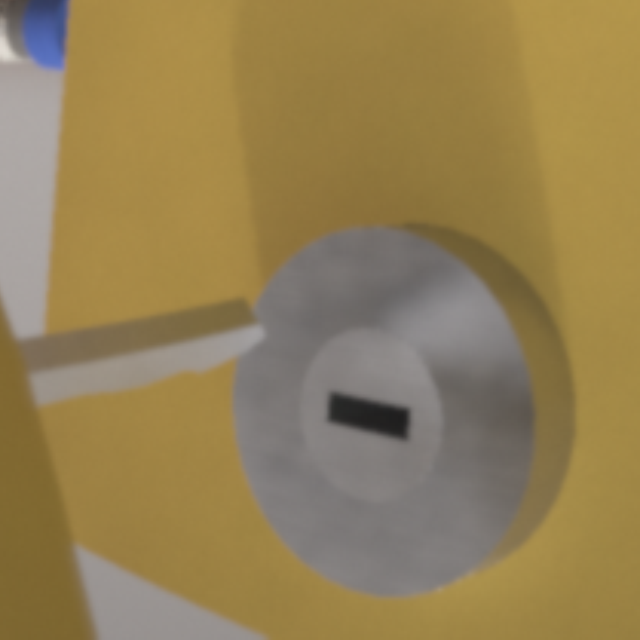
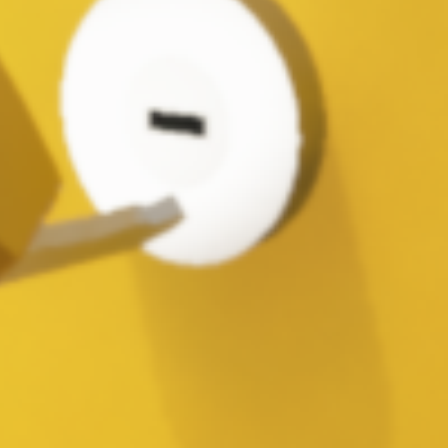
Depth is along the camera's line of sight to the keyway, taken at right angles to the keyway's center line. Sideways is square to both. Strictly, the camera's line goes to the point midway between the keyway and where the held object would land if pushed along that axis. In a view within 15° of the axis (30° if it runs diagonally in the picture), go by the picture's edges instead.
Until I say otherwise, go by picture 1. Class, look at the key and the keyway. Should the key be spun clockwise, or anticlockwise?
clockwise

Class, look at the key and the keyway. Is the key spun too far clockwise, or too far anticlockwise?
anticlockwise

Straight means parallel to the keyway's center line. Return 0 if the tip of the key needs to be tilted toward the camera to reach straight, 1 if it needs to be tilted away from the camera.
0

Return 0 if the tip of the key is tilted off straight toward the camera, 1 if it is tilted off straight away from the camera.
1

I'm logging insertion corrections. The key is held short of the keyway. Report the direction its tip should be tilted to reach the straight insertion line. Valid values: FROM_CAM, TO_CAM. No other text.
TO_CAM

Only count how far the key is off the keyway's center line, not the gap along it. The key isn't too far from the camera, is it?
Yes, it is.

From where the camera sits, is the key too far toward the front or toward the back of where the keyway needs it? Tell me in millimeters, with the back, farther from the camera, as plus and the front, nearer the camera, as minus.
+3.3 mm

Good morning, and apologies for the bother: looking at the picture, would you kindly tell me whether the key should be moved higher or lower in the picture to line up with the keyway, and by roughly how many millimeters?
Lower, by 8.0 mm

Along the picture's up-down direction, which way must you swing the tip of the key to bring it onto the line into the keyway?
Downward

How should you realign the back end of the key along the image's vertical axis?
Tilt it up
